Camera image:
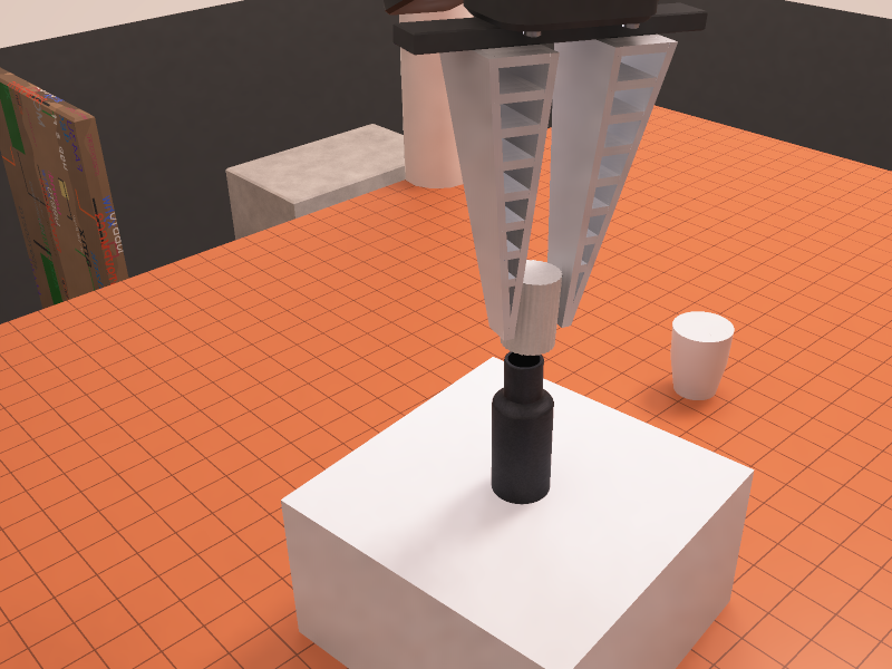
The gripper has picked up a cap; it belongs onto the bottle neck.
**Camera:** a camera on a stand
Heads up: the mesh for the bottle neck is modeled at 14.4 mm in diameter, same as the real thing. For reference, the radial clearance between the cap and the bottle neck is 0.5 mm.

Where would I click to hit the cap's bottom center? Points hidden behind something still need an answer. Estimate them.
(527, 341)

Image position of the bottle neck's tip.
(524, 358)

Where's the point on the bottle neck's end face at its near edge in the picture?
(523, 369)

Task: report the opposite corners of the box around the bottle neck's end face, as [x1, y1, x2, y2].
[504, 348, 544, 369]

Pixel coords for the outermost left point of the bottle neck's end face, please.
(504, 358)

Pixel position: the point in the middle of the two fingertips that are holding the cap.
(530, 326)

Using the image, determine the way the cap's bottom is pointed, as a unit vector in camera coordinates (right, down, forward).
[-0.04, 0.87, 0.50]

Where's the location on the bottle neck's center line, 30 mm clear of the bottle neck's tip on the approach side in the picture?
(526, 285)

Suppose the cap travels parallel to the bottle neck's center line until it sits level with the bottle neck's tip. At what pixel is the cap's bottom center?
(526, 359)

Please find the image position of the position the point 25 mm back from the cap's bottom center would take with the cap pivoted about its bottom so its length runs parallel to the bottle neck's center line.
(529, 279)

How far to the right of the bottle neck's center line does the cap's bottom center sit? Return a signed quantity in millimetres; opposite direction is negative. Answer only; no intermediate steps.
1.0

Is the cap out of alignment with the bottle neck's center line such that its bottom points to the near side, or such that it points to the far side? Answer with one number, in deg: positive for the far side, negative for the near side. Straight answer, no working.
-2

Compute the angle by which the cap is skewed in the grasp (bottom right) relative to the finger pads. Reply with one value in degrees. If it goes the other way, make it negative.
0

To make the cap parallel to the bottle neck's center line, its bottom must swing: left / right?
right

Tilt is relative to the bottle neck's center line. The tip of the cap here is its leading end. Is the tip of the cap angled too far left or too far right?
Too far left
